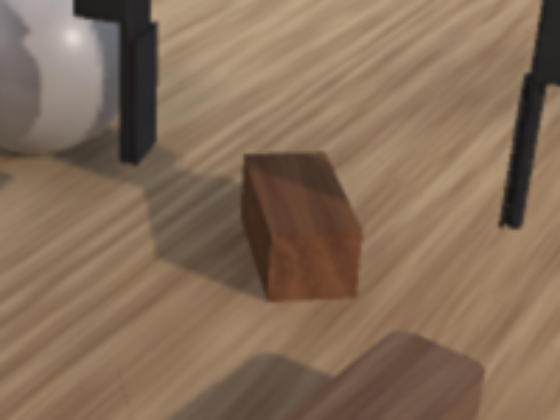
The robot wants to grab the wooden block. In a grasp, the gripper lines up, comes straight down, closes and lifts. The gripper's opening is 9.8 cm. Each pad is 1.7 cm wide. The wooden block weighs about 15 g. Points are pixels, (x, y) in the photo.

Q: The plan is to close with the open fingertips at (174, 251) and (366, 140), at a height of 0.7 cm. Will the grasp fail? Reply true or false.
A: true
